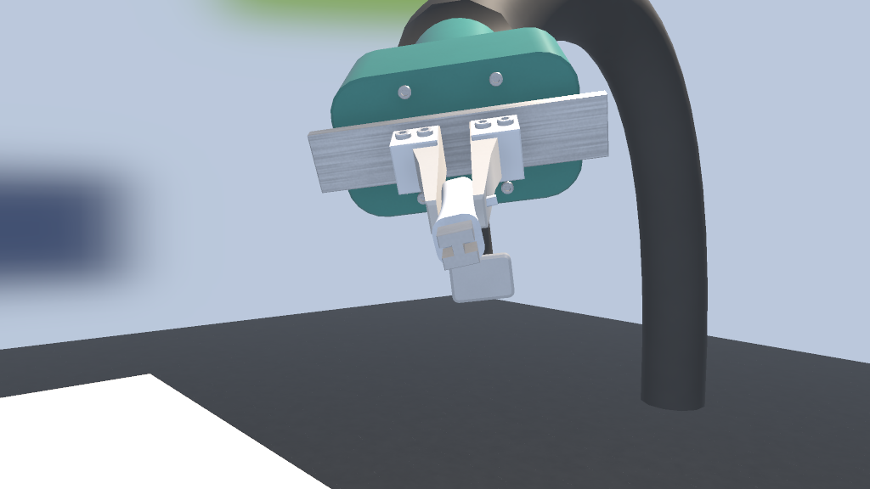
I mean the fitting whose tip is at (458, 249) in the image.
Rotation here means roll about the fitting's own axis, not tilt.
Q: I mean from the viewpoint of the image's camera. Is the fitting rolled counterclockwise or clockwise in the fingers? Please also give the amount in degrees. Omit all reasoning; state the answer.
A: 5.6° counterclockwise
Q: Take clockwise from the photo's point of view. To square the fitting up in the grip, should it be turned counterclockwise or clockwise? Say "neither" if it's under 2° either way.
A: Clockwise
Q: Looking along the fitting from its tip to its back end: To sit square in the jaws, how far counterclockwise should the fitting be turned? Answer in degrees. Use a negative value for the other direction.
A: -5.6
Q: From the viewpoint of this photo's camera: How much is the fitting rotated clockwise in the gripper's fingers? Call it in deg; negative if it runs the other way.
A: -5.6
